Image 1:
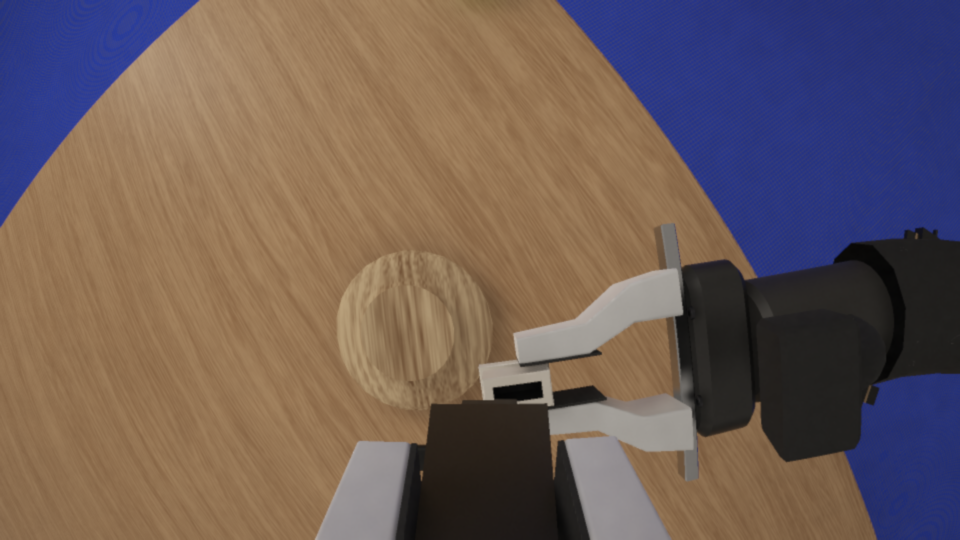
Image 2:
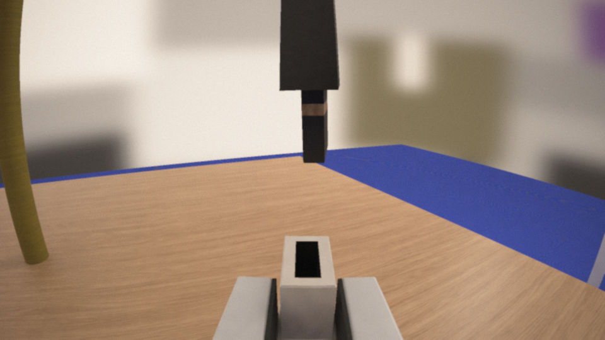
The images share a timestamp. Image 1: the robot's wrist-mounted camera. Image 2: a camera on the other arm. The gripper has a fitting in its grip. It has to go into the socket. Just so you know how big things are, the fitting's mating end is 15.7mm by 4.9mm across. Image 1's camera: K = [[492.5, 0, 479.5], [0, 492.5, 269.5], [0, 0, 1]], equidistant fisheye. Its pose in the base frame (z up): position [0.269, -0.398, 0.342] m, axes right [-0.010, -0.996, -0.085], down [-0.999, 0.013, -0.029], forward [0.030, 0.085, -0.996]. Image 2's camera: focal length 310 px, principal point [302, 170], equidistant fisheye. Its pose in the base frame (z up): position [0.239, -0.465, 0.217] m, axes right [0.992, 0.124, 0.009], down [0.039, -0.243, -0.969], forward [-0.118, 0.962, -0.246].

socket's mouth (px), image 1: [518, 392]
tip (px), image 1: [489, 407]
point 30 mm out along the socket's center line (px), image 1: [522, 414]
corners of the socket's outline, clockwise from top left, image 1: [492, 387], [541, 380], [543, 397], [494, 404]
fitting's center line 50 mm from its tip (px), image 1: [488, 476]
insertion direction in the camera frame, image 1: [0.03, 0.04, 1.00]
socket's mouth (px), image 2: [307, 257]
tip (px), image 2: [316, 154]
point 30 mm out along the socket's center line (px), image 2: [309, 140]
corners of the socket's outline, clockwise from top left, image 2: [295, 241], [318, 241], [321, 277], [294, 277]
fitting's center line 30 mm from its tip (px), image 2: [313, 33]
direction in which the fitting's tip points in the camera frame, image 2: [0.03, 0.95, 0.30]
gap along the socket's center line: 24.4 mm
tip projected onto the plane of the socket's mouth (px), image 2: [314, 239]
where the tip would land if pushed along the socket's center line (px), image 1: [490, 390]
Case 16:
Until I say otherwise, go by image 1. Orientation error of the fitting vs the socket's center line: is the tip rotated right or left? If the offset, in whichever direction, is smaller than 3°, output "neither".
neither
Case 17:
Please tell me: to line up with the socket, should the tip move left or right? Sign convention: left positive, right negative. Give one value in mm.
-9.3
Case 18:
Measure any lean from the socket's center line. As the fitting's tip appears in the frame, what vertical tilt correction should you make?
Tip tilted down
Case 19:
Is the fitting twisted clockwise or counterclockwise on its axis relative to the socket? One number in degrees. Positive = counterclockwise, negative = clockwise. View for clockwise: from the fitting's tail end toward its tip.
-7
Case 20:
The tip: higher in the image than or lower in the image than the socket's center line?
higher
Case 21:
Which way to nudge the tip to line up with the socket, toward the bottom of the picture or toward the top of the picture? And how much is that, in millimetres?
down, 0.8 mm
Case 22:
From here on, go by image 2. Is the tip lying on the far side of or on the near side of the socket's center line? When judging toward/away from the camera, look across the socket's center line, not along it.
far side
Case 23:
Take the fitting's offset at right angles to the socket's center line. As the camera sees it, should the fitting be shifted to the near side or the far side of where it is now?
the near side
